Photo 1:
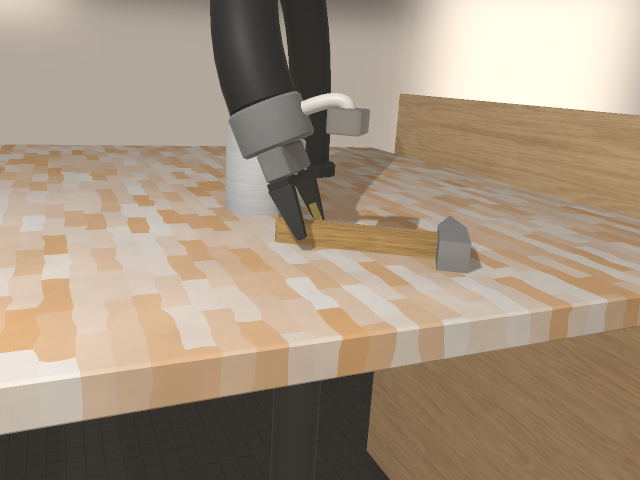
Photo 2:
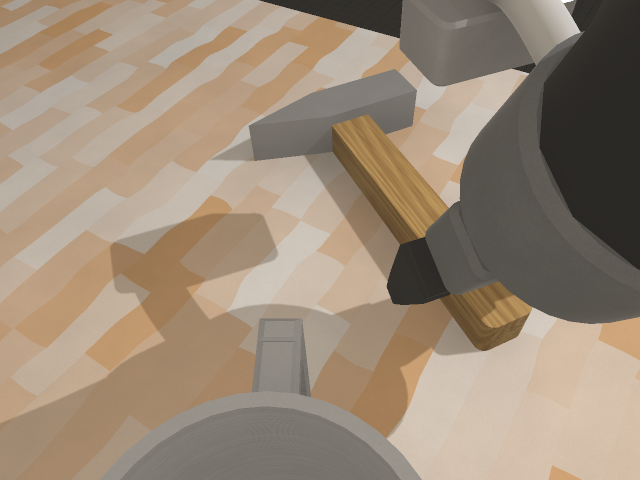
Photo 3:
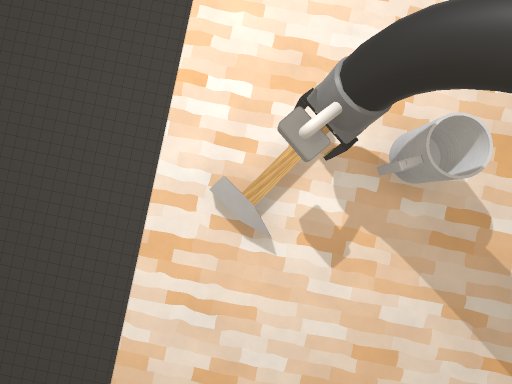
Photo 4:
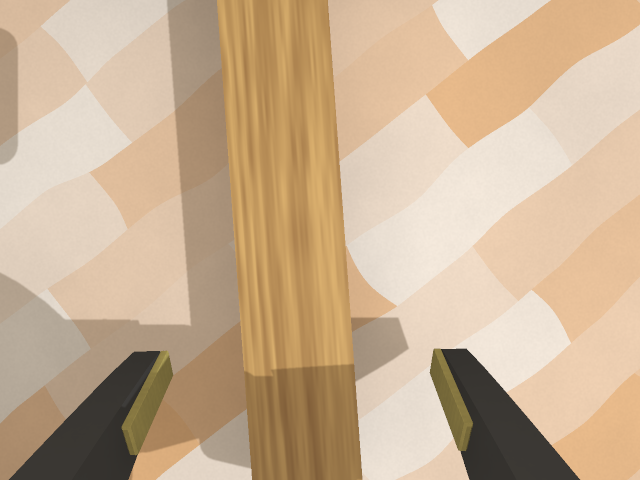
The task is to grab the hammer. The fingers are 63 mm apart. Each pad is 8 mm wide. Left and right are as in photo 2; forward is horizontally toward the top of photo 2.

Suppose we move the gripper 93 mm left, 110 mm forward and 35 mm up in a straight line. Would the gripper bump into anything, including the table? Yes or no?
No
